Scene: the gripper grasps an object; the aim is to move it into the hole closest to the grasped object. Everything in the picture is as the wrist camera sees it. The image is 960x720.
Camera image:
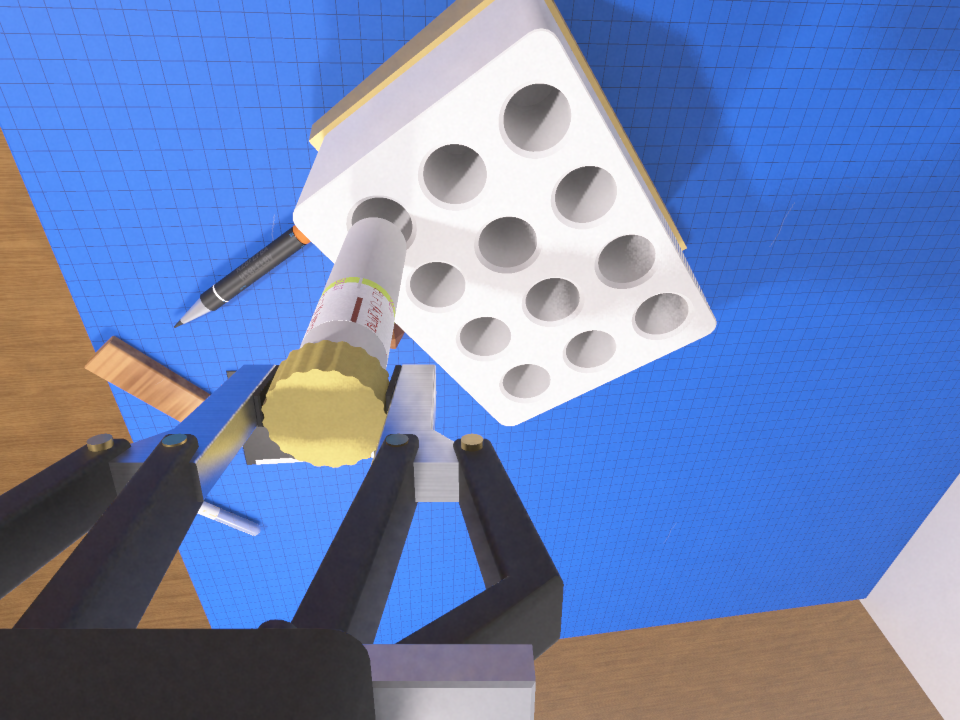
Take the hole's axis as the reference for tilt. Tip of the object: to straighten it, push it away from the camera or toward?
Toward
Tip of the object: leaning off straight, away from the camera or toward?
Away
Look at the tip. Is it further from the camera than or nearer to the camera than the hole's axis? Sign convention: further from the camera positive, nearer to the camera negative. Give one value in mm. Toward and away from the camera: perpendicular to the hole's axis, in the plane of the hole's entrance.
1
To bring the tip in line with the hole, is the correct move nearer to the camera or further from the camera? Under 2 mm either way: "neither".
neither
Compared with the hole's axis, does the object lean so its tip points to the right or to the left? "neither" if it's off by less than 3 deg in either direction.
neither
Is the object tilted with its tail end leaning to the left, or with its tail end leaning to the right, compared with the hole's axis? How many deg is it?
2.0 deg left
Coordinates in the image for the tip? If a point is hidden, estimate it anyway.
(376, 246)
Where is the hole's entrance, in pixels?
(381, 227)
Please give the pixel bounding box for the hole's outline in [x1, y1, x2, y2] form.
[351, 199, 412, 253]
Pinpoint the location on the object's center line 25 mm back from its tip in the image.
(368, 271)
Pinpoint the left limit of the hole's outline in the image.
(351, 220)
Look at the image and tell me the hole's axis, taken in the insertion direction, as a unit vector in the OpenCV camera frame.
[-0.02, -0.68, 0.74]
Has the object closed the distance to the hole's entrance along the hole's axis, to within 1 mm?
no
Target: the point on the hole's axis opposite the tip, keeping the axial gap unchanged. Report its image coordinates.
(378, 245)
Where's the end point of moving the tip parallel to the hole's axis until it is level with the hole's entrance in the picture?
(379, 228)
